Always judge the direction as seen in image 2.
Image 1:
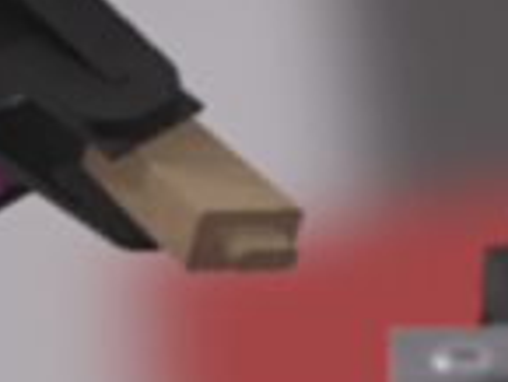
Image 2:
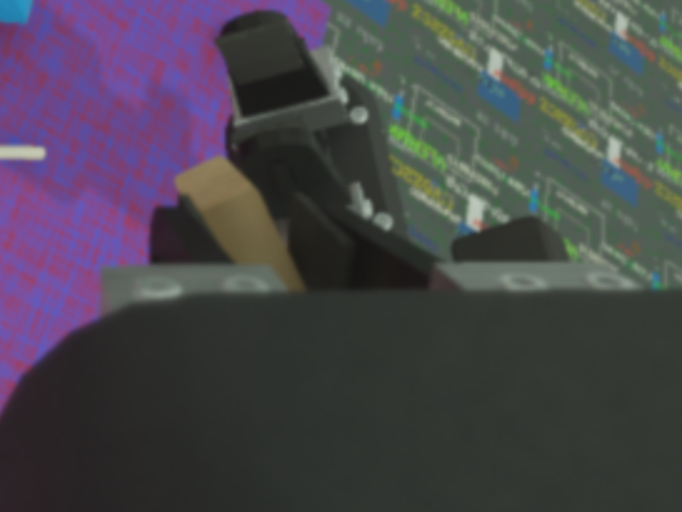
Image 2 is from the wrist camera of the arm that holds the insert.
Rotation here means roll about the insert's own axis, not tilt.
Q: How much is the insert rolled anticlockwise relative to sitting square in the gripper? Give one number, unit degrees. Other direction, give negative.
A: 28
